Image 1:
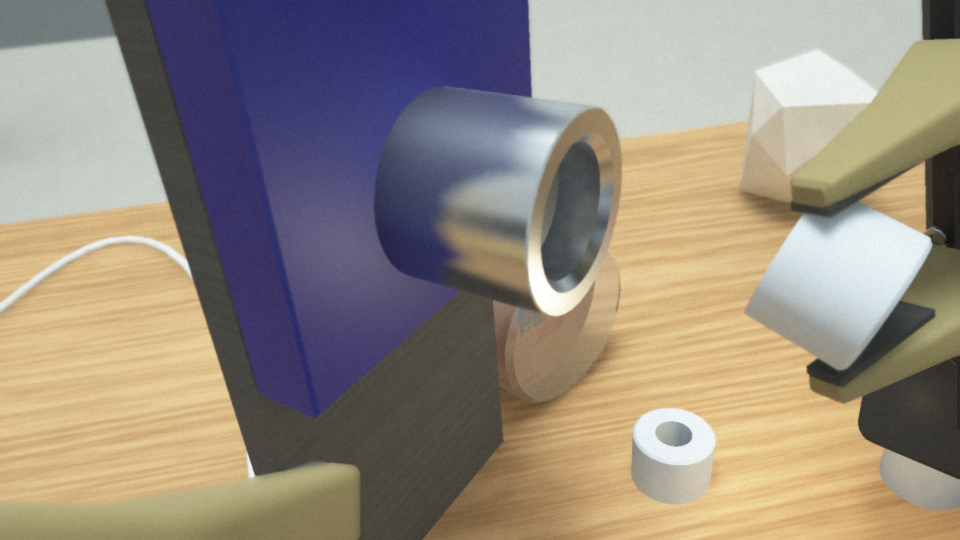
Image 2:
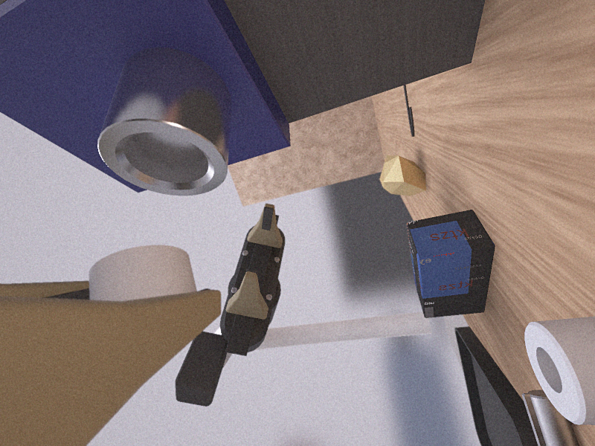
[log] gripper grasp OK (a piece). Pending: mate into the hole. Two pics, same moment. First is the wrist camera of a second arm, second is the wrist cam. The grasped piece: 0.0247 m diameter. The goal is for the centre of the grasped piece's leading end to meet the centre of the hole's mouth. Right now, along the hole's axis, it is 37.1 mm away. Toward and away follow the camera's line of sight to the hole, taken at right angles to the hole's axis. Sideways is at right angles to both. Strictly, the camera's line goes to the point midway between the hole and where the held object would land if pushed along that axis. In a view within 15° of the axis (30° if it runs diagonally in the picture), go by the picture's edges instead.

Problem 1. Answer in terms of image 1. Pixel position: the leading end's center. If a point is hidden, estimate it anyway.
x=785, y=251

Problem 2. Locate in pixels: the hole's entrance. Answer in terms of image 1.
x=579, y=214

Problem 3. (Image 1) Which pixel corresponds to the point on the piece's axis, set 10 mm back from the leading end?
x=842, y=282

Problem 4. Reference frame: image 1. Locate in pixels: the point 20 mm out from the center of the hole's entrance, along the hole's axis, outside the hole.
x=682, y=235

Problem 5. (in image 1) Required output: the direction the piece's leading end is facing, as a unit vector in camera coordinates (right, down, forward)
[-0.77, -0.52, 0.37]

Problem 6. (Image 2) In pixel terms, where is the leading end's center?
x=143, y=267

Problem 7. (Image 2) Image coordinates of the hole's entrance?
x=167, y=165

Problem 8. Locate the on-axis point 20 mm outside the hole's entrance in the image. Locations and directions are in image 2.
x=158, y=215

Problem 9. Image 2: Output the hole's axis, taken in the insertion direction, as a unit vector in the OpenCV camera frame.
[-0.06, -0.89, 0.44]

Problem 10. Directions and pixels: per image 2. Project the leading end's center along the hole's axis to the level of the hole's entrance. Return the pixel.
x=163, y=163

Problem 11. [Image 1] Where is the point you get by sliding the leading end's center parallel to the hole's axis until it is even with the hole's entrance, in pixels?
x=582, y=209

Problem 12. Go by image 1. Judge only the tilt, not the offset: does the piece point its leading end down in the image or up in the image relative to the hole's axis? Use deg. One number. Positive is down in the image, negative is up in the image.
-18

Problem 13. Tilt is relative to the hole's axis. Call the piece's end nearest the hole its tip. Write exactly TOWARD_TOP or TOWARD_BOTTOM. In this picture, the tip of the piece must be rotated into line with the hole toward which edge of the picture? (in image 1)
TOWARD_BOTTOM

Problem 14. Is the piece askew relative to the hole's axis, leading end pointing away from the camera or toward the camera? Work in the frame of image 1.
toward

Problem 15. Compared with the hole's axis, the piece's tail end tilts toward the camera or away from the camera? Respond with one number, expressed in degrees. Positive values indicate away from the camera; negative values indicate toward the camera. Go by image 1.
+4

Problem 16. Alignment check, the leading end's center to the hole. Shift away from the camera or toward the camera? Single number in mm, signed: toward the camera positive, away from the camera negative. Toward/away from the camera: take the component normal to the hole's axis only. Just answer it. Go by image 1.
+0.8
